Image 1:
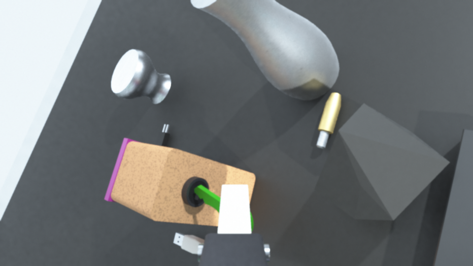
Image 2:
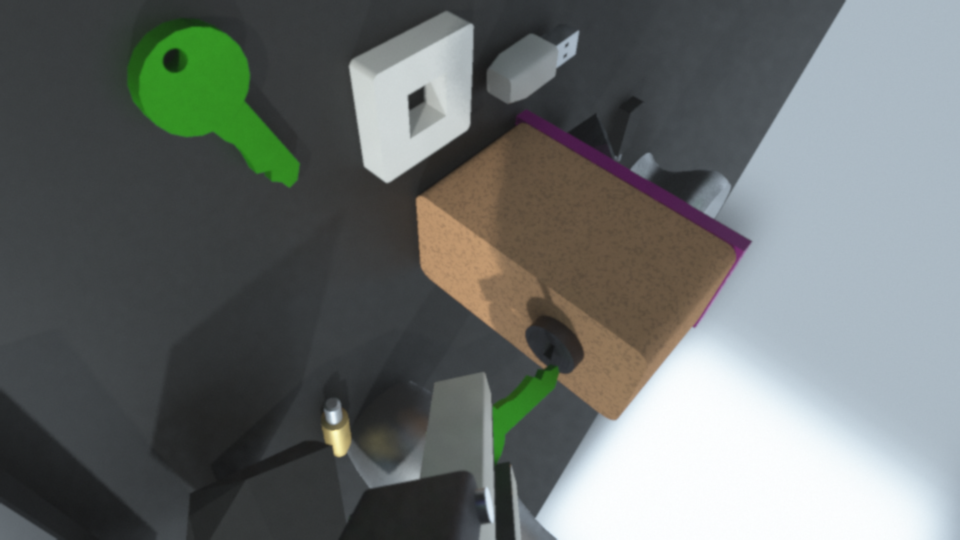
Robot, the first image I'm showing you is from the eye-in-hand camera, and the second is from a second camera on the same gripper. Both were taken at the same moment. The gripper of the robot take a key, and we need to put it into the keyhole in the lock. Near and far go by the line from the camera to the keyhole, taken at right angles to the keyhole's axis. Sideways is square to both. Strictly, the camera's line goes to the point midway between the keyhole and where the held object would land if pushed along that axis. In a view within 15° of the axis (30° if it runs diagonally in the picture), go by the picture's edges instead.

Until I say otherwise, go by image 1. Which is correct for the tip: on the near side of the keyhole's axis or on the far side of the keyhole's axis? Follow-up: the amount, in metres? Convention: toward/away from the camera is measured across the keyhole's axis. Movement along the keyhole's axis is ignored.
near side, 0.0045 m

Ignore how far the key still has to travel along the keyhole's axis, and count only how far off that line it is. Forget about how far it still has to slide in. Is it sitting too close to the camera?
Yes

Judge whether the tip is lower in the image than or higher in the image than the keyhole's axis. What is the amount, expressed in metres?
higher, 0.0011 m

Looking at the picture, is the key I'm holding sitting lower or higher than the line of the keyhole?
higher

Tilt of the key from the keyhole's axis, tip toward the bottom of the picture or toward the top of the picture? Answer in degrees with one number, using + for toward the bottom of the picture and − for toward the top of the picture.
-12

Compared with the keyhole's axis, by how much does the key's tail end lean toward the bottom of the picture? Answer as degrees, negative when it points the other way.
12

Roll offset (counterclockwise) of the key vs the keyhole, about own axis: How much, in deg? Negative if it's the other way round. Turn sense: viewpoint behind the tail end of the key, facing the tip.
33

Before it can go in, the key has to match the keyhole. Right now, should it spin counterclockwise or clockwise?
clockwise

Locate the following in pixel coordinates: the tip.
(196, 189)

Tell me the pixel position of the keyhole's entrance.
(198, 192)

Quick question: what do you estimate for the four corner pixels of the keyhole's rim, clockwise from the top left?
(198, 185), (201, 185), (198, 199), (194, 199)

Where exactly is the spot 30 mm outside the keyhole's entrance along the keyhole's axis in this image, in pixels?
(236, 204)

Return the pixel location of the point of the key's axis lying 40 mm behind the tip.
(247, 224)

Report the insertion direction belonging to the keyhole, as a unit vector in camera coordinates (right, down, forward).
[-0.74, -0.07, 0.67]

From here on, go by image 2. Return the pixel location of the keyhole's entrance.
(548, 350)

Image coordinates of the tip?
(554, 368)

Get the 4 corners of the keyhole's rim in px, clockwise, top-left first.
(546, 339), (555, 346), (550, 360), (542, 354)

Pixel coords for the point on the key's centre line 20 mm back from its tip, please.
(508, 410)

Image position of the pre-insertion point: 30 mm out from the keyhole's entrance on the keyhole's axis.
(475, 426)

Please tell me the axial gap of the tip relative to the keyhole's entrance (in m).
0.0026 m

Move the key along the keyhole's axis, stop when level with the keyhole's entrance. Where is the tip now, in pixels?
(560, 362)

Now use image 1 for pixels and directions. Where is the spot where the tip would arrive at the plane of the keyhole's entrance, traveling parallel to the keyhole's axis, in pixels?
(193, 188)

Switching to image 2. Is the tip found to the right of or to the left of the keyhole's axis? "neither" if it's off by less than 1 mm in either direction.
right

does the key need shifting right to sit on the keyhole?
no
